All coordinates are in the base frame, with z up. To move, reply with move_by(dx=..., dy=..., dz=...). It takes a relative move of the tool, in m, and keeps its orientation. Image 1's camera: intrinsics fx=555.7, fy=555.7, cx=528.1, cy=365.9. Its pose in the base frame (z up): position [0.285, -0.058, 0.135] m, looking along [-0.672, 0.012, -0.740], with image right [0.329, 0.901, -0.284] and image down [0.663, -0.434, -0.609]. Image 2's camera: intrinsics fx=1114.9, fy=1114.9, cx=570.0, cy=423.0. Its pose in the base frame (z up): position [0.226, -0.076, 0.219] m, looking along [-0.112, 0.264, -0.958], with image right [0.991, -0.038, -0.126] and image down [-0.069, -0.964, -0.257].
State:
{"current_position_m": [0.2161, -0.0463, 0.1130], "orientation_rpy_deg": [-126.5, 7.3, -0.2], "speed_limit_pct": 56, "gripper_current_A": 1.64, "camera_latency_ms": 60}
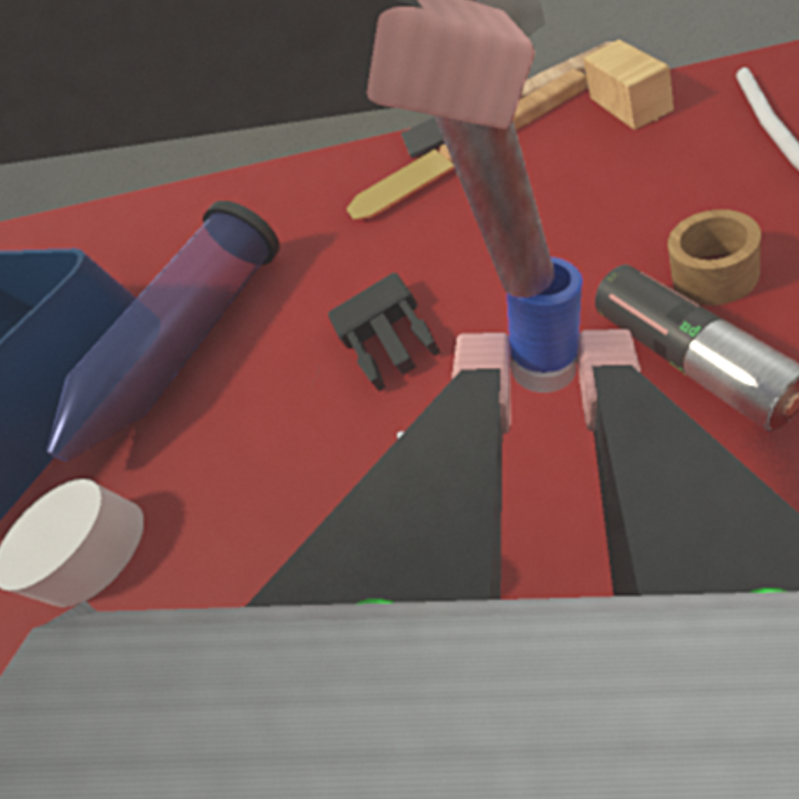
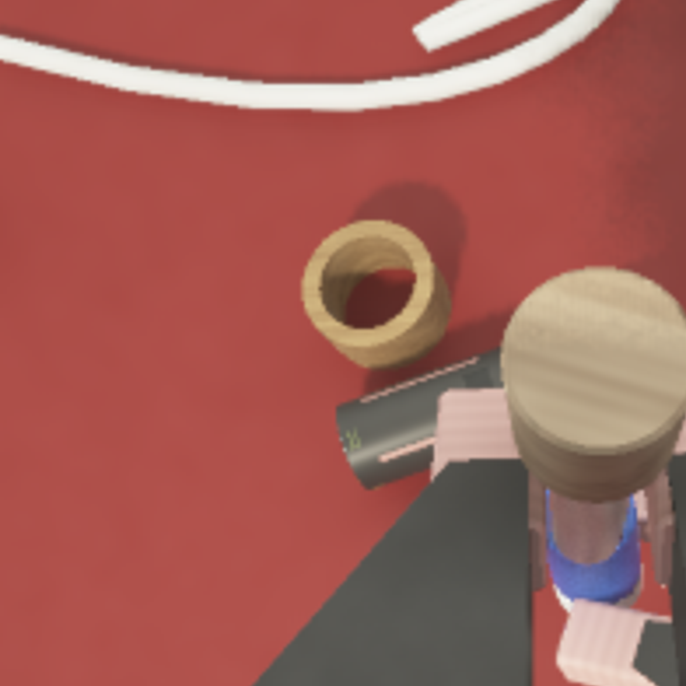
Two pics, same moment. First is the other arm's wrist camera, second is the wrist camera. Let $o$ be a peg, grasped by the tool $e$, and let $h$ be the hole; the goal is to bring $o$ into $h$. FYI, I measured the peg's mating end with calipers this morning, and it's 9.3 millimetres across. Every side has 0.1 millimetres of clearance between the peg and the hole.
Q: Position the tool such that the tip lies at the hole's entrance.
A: move_by(dx=-0.0002, dy=0.0026, dz=-0.0021)
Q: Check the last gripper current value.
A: 1.64 A
